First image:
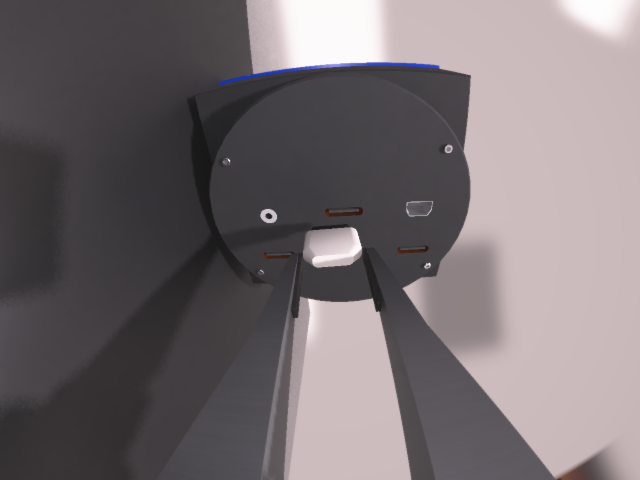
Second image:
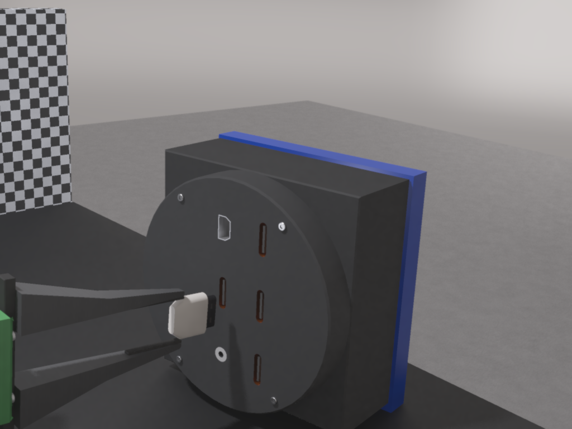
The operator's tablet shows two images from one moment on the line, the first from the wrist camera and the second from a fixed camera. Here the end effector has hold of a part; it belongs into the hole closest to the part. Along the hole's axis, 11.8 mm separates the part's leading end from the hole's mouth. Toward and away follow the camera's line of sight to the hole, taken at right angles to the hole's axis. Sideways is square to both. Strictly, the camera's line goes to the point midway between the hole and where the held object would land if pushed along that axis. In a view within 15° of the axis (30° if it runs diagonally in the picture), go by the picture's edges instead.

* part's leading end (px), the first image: x=330, y=229
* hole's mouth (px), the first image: x=343, y=211
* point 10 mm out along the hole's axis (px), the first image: x=344, y=222
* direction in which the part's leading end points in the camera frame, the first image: [0.00, -0.46, 0.89]
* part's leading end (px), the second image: x=213, y=310
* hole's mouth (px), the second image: x=222, y=292
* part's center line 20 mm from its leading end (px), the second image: x=186, y=316
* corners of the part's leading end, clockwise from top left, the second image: x=212, y=293, x=216, y=296, x=214, y=327, x=209, y=324
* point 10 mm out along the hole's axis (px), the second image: x=211, y=297
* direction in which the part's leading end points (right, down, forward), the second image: [0.75, -0.10, 0.66]
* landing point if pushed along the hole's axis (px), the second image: x=225, y=305
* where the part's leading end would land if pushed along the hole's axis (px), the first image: x=330, y=216
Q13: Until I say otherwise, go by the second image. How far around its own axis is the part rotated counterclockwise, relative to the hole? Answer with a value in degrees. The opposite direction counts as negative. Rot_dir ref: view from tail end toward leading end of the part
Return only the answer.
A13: 0
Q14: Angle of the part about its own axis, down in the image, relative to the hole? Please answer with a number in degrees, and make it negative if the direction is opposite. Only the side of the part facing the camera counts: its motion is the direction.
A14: 0
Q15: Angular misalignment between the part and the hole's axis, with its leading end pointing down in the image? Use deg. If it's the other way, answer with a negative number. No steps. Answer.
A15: +9
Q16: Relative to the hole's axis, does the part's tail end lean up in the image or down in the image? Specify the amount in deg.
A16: 9 degrees up
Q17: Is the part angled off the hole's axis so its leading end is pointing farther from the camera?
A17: no
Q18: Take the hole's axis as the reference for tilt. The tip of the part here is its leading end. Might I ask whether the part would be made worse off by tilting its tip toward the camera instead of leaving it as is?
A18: Yes
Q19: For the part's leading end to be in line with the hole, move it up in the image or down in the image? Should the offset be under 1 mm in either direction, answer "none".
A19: up
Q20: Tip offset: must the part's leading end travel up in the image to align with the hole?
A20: yes
